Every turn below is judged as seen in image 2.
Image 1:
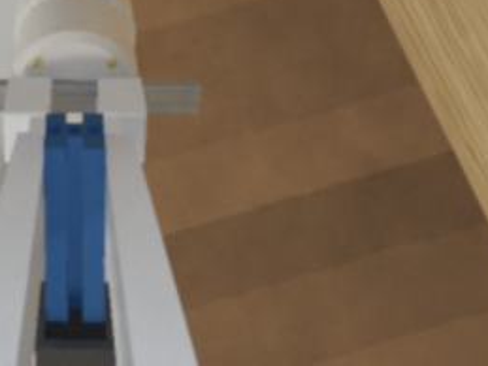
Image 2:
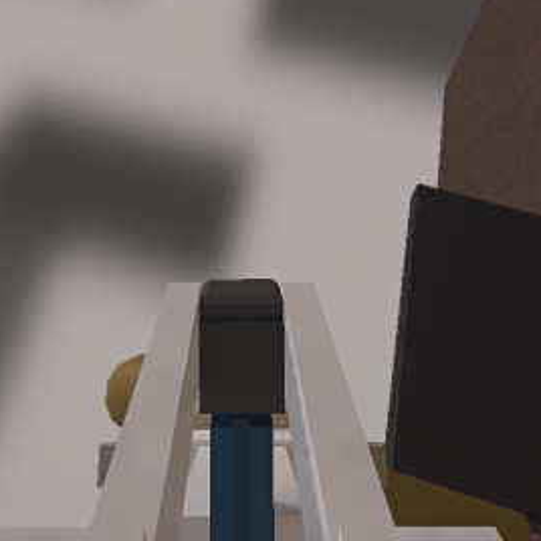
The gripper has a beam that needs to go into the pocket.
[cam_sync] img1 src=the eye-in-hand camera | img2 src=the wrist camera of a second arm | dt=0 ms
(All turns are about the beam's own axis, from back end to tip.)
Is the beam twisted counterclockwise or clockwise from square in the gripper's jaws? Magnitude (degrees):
0°
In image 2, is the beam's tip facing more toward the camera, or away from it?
toward
